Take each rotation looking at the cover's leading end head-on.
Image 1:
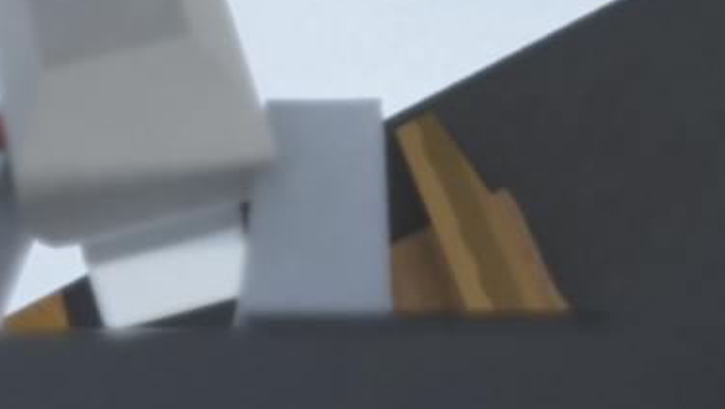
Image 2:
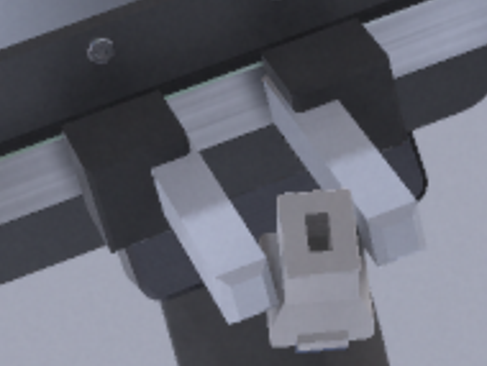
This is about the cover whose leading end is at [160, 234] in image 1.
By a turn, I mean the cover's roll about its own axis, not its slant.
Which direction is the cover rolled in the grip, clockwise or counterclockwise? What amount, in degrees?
17° clockwise
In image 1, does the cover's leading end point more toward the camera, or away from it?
Away
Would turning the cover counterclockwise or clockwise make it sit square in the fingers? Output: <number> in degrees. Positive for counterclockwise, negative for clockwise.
+17
